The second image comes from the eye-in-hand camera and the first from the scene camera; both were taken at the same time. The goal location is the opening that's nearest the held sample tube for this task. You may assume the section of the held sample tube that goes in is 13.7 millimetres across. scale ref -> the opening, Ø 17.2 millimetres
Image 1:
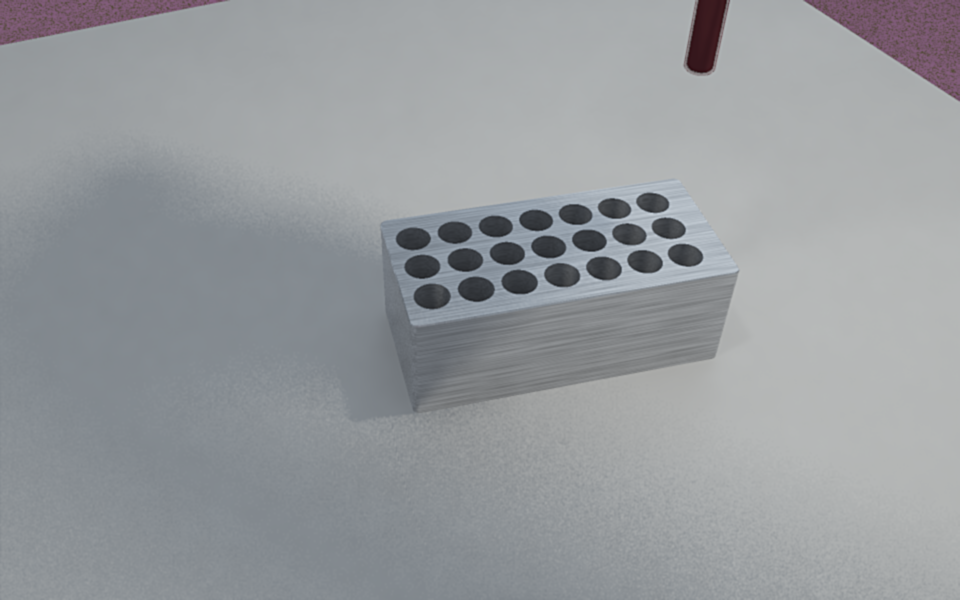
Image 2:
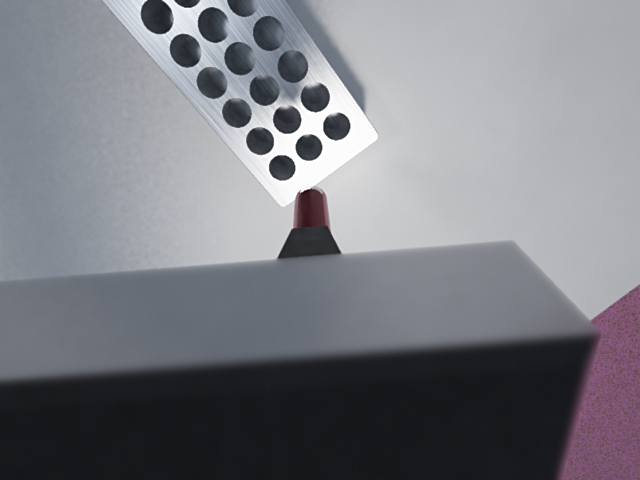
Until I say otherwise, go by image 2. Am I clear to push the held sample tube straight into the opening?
Yes. It's lined up and straight, so push it straight in.
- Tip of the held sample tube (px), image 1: (699, 68)
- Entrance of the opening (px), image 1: (668, 228)
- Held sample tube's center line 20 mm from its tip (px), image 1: (707, 26)
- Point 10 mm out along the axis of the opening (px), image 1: (671, 212)
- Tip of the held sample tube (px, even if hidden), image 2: (310, 200)
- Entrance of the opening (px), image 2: (308, 147)
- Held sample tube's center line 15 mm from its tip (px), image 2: (311, 214)
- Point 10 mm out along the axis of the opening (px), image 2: (309, 152)
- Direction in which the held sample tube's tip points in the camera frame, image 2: [-0.03, -0.45, 0.89]
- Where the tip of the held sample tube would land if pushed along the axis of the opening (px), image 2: (308, 146)
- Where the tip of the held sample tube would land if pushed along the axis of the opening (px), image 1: (666, 228)
